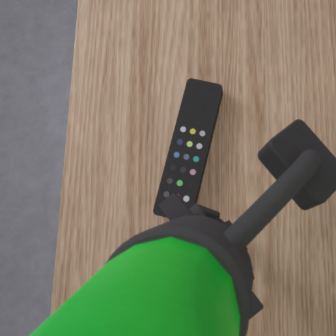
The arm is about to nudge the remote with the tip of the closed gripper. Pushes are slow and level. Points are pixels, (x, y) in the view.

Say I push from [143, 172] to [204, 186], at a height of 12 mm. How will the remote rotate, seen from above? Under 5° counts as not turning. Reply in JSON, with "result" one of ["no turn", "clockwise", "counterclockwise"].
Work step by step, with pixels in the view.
In the view, it goes mostly right.
The center of mass is at [190, 148].
The push's line passes below the center of mass.
Pushing right, below the center of mass, turns it counterclockwise.
Answer: {"result": "counterclockwise"}
